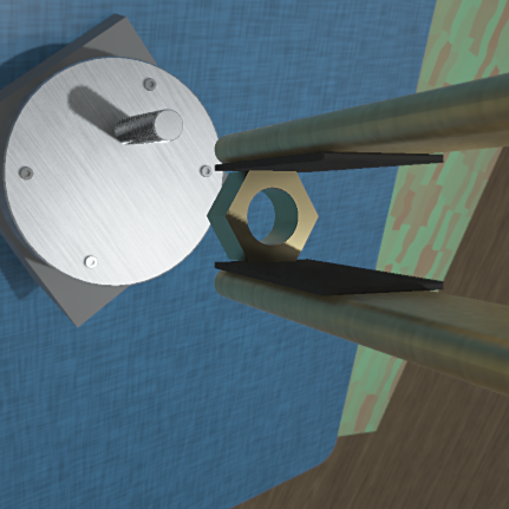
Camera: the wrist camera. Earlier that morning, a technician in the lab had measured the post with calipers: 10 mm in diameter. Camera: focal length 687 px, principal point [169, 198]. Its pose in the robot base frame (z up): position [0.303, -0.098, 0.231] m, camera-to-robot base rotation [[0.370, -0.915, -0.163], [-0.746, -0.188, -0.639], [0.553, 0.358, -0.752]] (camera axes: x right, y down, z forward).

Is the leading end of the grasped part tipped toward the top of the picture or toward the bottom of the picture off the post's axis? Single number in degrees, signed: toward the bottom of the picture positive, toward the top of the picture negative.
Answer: 3.4
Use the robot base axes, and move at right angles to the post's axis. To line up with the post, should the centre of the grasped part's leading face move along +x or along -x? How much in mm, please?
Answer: 24.3 mm +x
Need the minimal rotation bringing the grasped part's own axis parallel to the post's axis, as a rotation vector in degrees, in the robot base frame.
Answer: [2, -3, 0]
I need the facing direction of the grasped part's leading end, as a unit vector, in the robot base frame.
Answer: [-0.29, -0.34, -0.89]
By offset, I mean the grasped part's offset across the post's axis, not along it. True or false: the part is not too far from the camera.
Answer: True
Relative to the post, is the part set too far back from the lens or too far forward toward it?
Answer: Too far forward toward the lens, 15.5 mm.
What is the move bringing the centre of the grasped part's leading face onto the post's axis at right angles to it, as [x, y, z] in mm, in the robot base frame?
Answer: [24.3, -9.3, -3.4]
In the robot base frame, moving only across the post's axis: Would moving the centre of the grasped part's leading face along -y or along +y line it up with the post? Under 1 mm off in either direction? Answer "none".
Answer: -y
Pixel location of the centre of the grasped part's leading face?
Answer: [250, 215]
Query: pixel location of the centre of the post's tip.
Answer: [168, 125]
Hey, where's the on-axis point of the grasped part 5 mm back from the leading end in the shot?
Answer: [263, 216]
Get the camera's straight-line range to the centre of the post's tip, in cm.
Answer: 20.8 cm
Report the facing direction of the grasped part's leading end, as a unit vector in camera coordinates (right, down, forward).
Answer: [-0.35, 0.01, 0.94]
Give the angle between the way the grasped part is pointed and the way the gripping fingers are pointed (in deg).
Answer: 2.0
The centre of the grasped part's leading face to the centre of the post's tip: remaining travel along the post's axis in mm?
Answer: 79.4 mm
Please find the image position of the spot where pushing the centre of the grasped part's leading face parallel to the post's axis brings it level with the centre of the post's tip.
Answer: [121, 197]
